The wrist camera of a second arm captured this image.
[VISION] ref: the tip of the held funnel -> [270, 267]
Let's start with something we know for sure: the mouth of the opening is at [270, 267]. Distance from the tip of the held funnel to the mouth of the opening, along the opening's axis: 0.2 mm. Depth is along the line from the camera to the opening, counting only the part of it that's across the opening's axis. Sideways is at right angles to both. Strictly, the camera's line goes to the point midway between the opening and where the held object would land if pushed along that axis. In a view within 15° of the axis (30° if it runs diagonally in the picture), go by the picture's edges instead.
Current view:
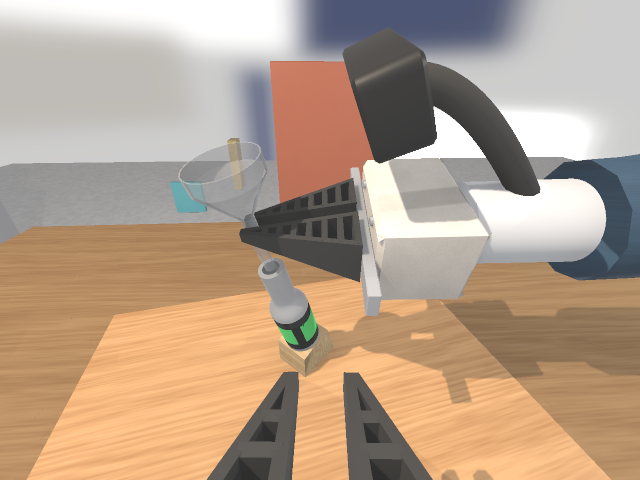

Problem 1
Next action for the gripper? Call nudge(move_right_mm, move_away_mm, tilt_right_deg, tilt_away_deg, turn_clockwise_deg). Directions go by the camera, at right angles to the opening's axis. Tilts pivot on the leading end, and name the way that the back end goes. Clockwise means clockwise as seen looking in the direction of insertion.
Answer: nudge(0.1, 0.0, 0, 0, 0)
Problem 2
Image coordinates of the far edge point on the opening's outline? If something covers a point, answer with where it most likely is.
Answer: [268, 262]
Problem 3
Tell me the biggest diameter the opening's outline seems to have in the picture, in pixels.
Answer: 18
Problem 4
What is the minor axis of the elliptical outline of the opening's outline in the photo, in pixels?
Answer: 12
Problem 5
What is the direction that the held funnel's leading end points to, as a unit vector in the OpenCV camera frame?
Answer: [0.19, 0.72, 0.66]
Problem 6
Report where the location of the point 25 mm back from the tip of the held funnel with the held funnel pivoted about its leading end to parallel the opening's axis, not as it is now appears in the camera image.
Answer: [258, 241]
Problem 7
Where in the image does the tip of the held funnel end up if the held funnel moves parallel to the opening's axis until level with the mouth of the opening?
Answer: [270, 267]
